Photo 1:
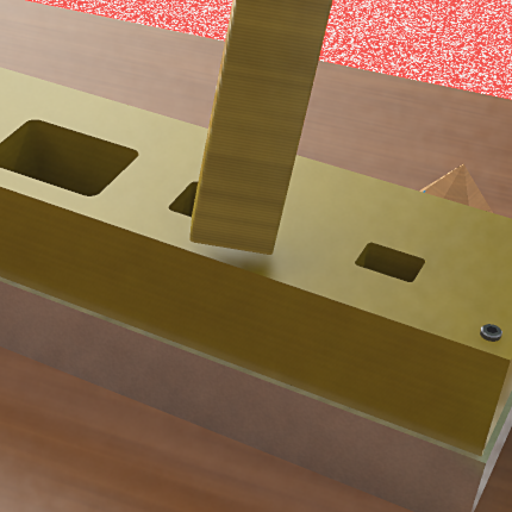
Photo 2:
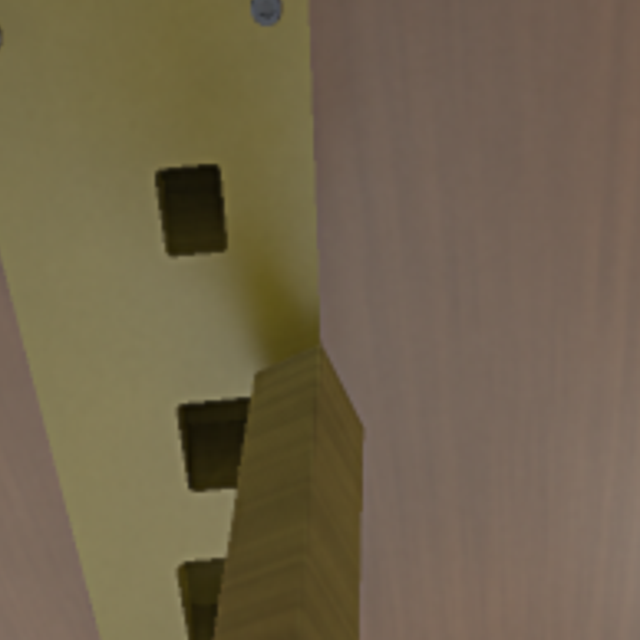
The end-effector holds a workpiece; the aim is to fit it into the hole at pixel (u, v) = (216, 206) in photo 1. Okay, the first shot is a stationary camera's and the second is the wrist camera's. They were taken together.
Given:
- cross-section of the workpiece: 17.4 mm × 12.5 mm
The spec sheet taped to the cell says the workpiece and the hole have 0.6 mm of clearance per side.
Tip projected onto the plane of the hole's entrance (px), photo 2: (306, 383)
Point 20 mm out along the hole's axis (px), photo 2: (226, 517)
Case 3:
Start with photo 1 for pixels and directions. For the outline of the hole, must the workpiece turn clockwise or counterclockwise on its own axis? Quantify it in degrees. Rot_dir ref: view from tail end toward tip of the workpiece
23.3° clockwise
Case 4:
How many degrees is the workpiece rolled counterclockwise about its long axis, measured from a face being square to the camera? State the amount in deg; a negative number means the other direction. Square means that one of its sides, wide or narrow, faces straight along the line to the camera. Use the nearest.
+4.8
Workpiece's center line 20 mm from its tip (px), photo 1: (250, 147)
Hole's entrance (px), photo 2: (220, 446)
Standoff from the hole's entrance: 5.9 mm
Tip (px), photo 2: (309, 403)
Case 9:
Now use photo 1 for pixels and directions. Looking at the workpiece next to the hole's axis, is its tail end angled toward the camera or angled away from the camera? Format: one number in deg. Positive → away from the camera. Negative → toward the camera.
+6.2
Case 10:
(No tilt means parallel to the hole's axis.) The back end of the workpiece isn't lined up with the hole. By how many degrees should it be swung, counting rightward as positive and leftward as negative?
-5.7°
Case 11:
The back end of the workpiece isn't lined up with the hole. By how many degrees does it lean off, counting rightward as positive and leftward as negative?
+5.7°
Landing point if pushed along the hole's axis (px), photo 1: (229, 256)
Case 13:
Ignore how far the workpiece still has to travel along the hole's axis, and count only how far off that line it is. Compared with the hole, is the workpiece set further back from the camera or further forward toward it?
Further forward
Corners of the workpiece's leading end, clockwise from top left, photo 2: (251, 374), (321, 343), (366, 431), (298, 458)
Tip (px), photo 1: (231, 233)
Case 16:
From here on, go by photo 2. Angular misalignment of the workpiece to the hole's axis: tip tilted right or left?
Right
